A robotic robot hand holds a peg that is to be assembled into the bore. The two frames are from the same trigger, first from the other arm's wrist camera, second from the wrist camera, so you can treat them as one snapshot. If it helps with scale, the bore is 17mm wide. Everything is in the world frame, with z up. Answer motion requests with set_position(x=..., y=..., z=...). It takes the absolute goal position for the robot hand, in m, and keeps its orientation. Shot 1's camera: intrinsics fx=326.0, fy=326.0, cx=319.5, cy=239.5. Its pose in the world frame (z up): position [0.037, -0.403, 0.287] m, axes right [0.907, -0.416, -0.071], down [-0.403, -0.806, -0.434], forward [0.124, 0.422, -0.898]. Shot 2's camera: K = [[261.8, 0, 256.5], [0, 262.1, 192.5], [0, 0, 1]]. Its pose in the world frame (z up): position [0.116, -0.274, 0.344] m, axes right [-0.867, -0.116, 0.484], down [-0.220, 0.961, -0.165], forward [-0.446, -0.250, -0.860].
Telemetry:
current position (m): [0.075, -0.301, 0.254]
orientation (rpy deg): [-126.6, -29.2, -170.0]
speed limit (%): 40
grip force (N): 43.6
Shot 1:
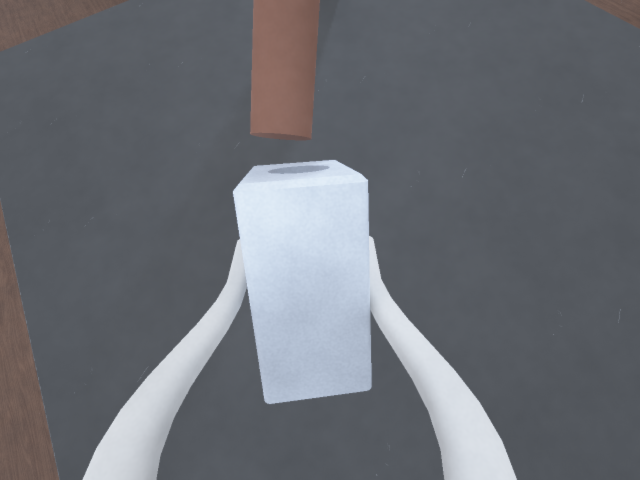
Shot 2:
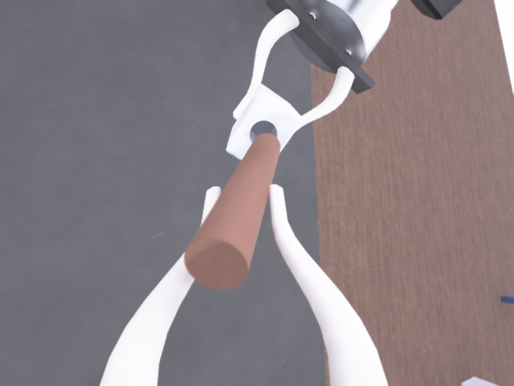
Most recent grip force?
43.6 N
